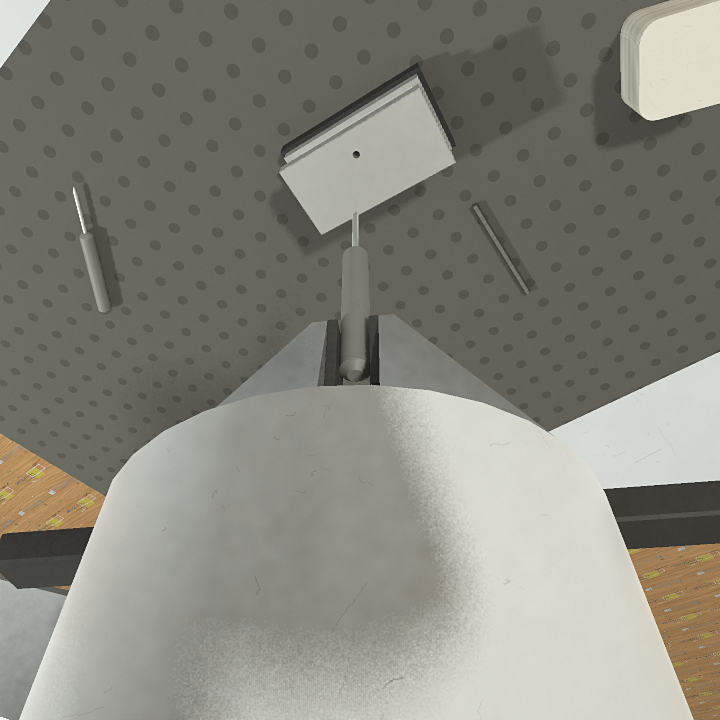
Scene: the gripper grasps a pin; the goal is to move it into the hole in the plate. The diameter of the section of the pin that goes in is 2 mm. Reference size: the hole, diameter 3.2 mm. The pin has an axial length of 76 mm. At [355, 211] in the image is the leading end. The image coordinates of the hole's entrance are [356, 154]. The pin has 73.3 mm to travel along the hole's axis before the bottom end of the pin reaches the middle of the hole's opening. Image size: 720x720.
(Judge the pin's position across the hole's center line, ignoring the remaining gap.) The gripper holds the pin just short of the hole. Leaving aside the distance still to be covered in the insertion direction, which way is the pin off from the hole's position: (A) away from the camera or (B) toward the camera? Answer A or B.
B

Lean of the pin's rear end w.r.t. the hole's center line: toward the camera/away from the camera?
Away

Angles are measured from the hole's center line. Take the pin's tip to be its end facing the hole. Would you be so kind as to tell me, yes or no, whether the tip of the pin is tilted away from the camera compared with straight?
No
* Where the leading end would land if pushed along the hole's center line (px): [361, 137]
